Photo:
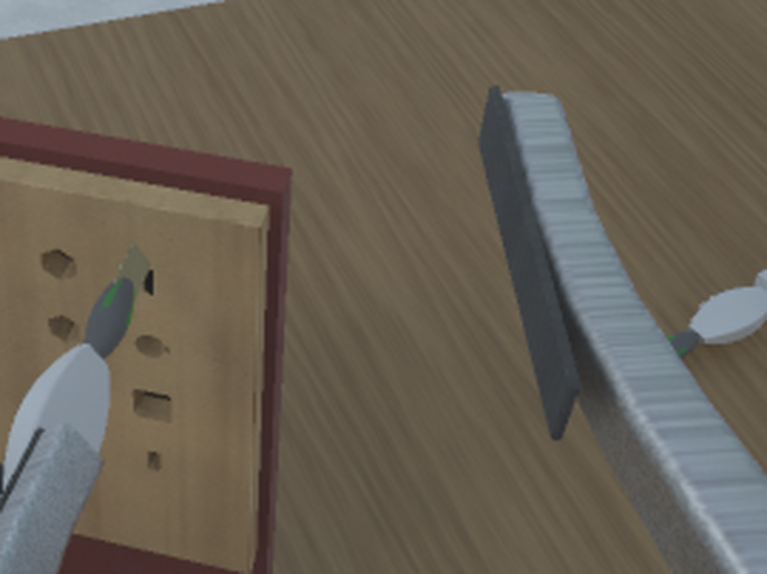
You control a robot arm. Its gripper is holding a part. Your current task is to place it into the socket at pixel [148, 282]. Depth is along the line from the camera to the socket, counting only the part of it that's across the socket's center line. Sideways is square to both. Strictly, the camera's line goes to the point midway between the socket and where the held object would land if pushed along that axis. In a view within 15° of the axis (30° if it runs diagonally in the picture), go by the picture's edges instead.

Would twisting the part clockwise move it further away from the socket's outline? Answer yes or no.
No
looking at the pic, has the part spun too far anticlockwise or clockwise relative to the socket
anticlockwise
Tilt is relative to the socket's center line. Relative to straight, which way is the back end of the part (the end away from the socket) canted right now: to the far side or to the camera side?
Far side
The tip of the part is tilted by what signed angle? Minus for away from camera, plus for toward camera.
+4°
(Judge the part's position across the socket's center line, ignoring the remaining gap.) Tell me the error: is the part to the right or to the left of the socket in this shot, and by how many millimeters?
To the left, 3.8 millimeters
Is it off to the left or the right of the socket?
left
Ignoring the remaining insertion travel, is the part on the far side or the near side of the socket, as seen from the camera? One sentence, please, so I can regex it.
It is on the near side.
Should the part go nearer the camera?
No
